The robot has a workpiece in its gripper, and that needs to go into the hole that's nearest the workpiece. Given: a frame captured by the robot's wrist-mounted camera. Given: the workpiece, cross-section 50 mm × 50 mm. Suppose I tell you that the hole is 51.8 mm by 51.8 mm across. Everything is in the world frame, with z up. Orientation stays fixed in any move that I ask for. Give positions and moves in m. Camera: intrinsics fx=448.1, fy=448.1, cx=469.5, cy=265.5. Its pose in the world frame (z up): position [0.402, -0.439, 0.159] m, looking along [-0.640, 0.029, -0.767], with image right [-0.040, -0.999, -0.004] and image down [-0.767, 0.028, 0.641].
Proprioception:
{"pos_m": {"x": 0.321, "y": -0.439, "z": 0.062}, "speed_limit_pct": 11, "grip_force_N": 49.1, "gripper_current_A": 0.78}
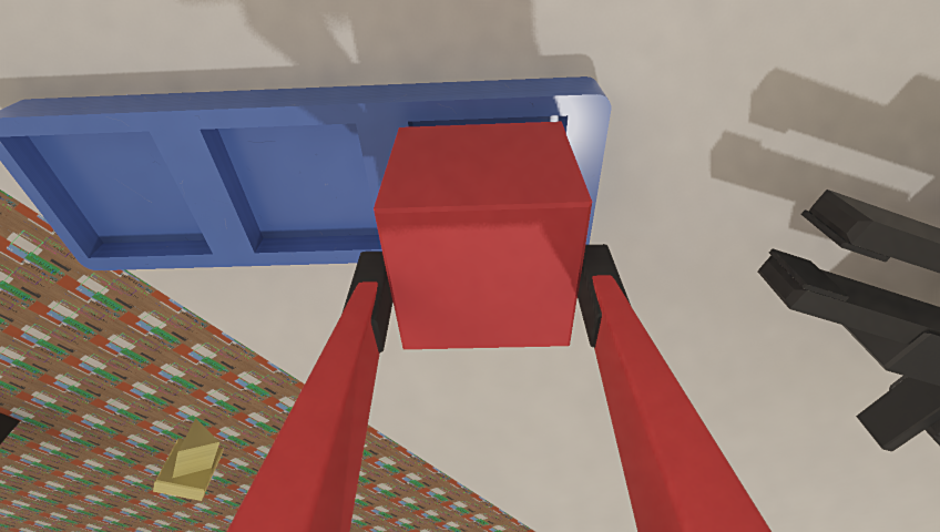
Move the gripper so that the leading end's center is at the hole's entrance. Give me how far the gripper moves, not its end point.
{"x": -0.002, "y": -0.003, "z": -0.007}

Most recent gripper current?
0.78 A

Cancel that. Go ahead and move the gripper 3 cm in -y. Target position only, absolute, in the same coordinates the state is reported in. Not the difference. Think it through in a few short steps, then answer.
Now at {"x": 0.321, "y": -0.439, "z": 0.062}
Move by {"x": 0.000, "y": -0.030, "z": 0.000}
x: 0.321 + 0.000 = 0.321
y: -0.439 - 0.030 = -0.469
z: 0.062 + 0.000 = 0.062
So: {"x": 0.321, "y": -0.469, "z": 0.062}
